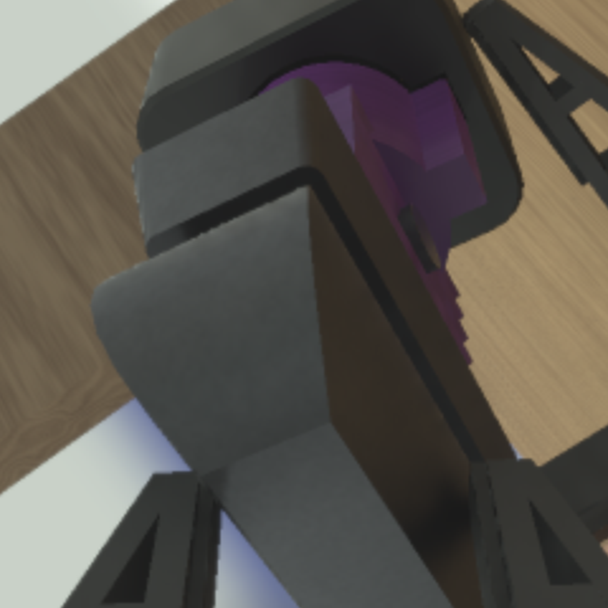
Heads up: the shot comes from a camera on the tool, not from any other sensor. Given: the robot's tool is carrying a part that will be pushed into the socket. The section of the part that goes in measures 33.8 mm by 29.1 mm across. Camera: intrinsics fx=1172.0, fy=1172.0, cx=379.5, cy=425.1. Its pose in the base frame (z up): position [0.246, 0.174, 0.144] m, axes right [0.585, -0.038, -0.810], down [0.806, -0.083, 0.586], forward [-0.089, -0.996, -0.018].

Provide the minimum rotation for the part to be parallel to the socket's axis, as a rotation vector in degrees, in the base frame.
[0, 0, 0]
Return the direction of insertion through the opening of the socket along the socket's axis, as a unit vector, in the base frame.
[-0.60, -0.72, -0.34]
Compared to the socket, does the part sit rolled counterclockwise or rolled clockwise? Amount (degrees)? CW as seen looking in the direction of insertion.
0°
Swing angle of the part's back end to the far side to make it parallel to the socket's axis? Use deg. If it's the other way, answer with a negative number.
0
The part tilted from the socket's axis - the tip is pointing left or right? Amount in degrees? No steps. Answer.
0°
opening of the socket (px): (334, 153)
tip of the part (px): (335, 155)
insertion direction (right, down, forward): [-0.05, -0.62, 0.78]
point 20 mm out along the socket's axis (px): (337, 220)
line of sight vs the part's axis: 26°
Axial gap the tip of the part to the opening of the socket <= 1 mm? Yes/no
yes
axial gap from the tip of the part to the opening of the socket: 1 mm
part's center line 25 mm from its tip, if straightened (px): (338, 242)
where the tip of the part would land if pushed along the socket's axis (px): (335, 154)
